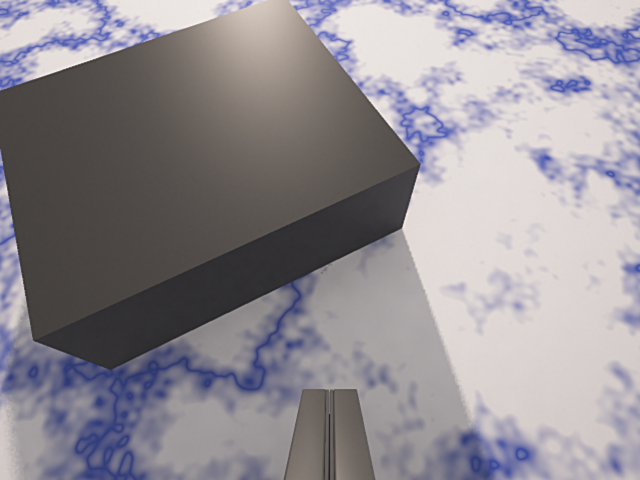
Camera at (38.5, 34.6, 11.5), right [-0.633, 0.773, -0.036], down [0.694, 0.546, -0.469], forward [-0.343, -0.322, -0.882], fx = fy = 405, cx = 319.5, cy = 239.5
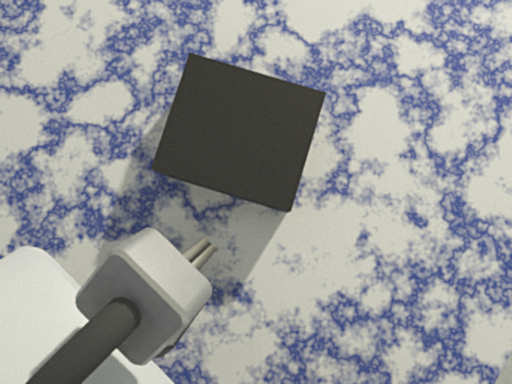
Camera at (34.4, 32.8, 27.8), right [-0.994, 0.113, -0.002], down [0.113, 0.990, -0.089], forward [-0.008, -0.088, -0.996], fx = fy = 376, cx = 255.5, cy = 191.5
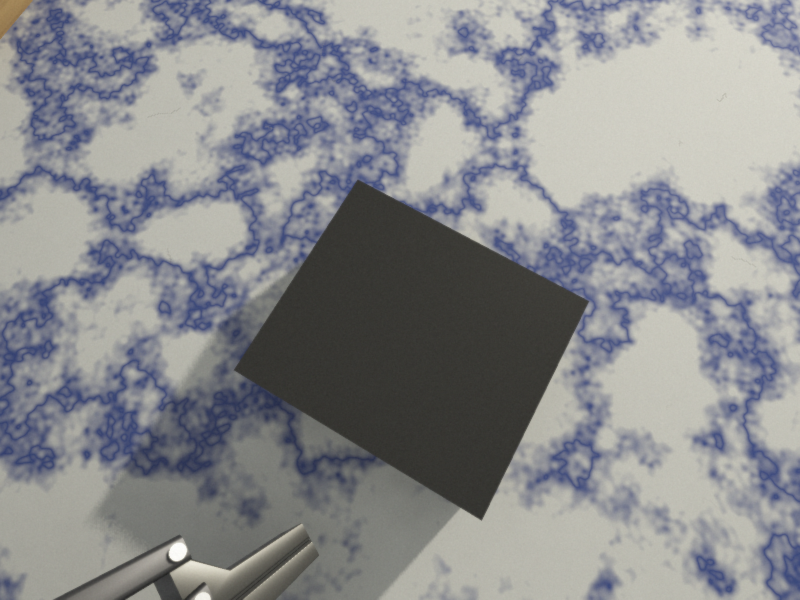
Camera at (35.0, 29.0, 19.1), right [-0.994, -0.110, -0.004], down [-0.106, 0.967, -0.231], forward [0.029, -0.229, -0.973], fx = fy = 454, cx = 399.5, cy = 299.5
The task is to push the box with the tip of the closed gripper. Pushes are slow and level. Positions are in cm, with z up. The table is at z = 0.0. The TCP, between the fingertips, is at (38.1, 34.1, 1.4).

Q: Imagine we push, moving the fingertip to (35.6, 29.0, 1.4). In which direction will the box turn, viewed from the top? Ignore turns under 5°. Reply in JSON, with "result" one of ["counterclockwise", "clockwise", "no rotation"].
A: {"result": "no rotation"}

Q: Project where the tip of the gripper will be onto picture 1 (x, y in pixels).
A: (247, 228)
